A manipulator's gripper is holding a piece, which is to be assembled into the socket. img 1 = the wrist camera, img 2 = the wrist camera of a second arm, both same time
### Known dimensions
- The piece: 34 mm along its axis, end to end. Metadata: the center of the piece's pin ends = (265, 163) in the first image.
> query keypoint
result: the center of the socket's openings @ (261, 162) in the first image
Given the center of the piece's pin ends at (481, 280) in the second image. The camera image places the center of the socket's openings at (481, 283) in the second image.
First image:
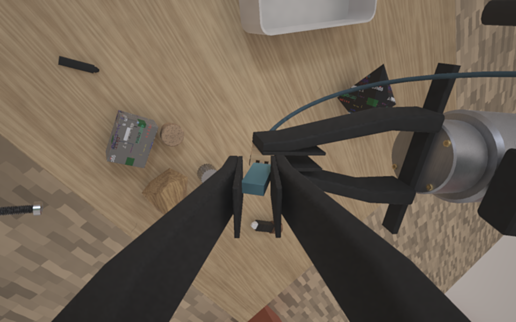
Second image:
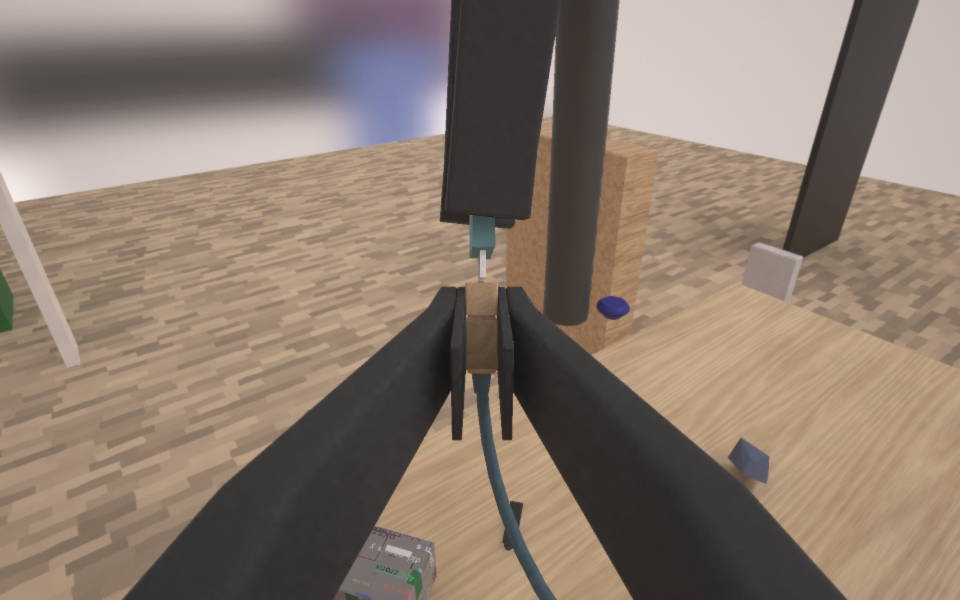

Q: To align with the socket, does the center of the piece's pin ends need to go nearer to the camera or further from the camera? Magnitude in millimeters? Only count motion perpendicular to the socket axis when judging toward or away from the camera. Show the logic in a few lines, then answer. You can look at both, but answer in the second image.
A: The second image: tip at (481, 280), socket at (481, 283)
The first image: tip at (265, 163), socket at (261, 162)
Let g be the gap along the axis, d the offset away from the second image's camera, and s the offset to the right in the second image
s ≈ 0.1 mm
In the second image it looks 0.9 mm out along the axis: 1.0 g - 0.03 d = 0.9
In the first image it looks 2.2 mm across the axis (right is positive): -0.99 d + 0.12 s = 2.2
Solving: g = 0.8 mm, d = -2.2 mm
=> Further, 2.2 mm
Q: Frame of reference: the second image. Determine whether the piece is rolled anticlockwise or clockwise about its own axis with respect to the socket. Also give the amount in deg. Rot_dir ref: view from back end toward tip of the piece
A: Anticlockwise, 5°
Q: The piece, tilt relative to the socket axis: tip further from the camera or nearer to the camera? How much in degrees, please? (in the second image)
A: Nearer, 11°
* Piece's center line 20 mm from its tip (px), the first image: (258, 177)
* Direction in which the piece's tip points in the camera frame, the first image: [0.21, -0.34, 0.92]
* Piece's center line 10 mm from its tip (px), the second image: (481, 244)
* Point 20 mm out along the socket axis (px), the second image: (481, 210)
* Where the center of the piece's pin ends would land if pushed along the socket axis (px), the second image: (481, 283)
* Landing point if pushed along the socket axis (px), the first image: (265, 163)
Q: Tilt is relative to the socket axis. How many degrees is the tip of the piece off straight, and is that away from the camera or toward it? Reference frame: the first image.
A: 2°, away from the camera
